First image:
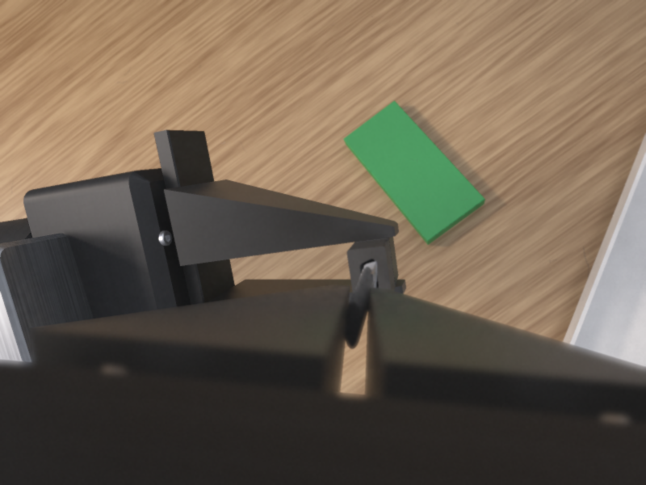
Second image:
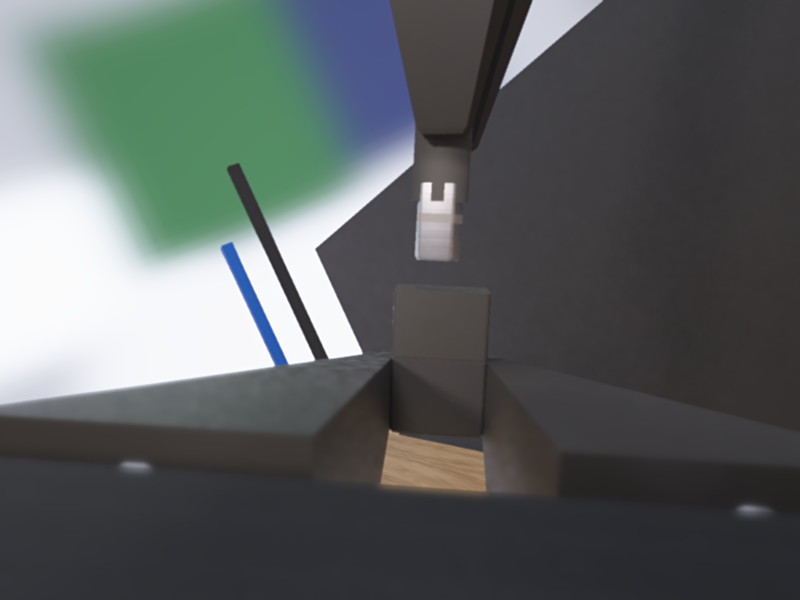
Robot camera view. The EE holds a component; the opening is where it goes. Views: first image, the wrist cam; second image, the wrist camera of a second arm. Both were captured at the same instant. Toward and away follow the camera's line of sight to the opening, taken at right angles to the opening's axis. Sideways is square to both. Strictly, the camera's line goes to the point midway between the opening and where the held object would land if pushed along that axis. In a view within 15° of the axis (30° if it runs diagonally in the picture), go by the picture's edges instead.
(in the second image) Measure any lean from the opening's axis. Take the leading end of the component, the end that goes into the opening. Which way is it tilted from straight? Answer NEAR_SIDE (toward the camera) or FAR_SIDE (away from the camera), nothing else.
NEAR_SIDE

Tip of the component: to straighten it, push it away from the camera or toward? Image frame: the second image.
Away

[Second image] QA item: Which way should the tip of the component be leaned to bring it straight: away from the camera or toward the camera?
The tip should be leaned 2° away from the camera.

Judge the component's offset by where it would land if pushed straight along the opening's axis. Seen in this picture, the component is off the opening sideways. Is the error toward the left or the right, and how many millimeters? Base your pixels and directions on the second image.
Toward the left, 1.3 mm

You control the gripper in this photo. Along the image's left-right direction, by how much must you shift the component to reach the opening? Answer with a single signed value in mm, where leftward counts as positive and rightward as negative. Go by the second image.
-1.3 mm

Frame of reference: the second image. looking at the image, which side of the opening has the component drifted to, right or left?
left

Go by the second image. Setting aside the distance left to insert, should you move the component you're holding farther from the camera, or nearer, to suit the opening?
Nearer

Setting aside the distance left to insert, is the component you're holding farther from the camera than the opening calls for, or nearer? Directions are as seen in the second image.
Farther

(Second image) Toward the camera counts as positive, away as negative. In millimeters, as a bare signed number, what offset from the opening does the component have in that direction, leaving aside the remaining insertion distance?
-1.2
